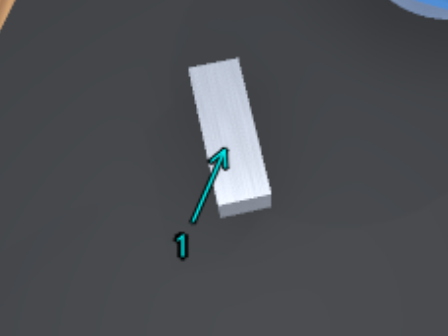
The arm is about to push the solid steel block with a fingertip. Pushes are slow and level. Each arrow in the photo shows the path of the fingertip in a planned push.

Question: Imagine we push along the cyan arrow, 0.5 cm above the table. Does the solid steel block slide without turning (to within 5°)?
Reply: No.
